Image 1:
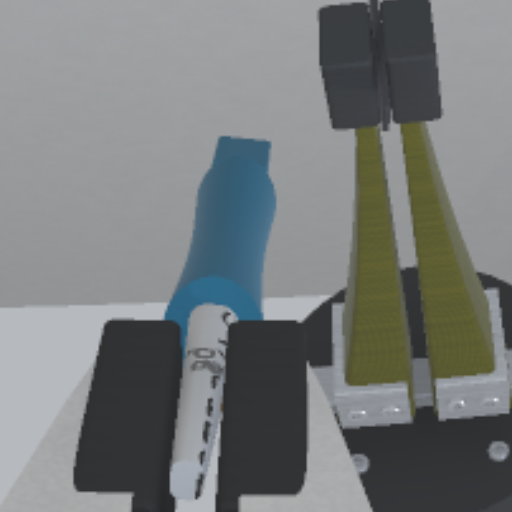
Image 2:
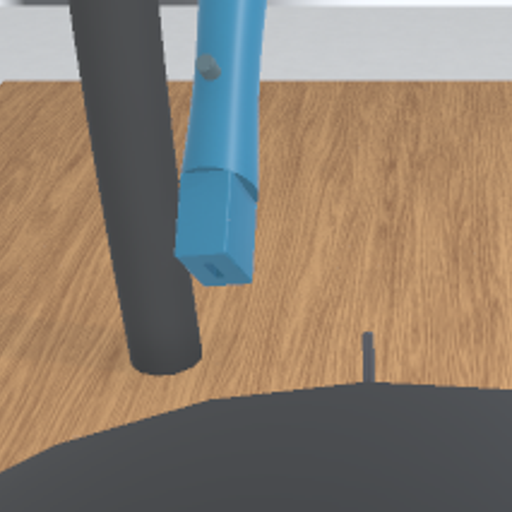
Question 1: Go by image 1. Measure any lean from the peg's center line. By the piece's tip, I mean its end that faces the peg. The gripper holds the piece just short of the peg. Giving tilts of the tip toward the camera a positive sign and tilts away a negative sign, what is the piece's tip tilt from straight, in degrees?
-21°
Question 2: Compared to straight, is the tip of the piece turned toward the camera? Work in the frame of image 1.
No
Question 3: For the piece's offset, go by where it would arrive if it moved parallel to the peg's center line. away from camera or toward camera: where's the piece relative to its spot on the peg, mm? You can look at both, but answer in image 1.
away from camera, 3 mm
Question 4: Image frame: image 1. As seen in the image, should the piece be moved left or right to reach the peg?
Right
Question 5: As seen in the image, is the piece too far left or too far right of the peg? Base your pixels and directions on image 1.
Too far left
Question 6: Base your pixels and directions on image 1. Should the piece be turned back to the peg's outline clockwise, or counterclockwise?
counterclockwise
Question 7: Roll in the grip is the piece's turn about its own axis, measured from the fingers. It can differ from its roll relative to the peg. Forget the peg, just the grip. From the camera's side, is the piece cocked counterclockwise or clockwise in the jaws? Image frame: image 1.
clockwise
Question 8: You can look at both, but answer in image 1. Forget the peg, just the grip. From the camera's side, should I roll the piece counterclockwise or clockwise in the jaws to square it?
counterclockwise
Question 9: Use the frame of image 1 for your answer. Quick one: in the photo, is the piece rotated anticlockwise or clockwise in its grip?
It's rotated clockwise in its grip.
